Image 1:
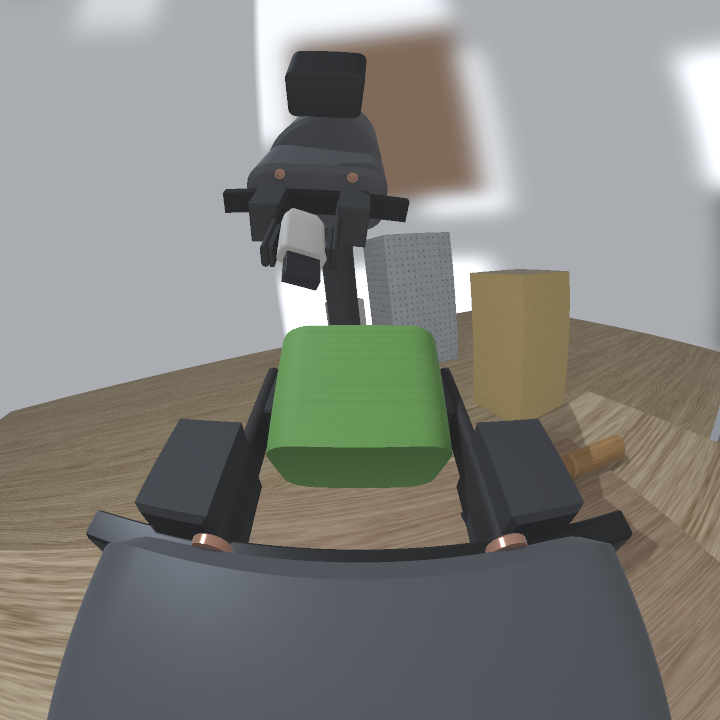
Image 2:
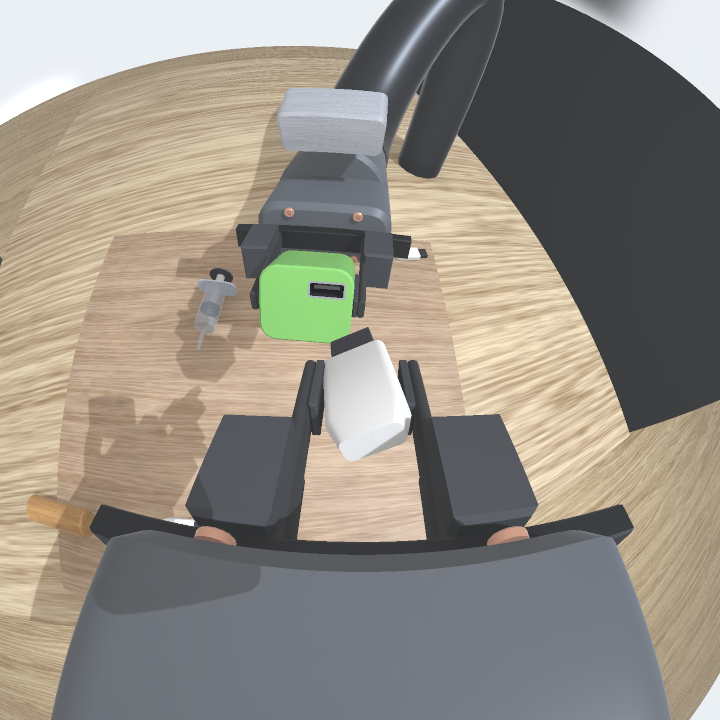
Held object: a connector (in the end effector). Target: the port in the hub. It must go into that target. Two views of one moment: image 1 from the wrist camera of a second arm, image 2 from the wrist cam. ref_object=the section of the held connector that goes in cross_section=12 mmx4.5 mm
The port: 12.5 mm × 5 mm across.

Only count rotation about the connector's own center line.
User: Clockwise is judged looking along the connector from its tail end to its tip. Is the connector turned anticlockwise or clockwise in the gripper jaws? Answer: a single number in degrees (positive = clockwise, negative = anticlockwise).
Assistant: -21
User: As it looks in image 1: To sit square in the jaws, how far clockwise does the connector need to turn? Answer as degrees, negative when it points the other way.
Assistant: -21
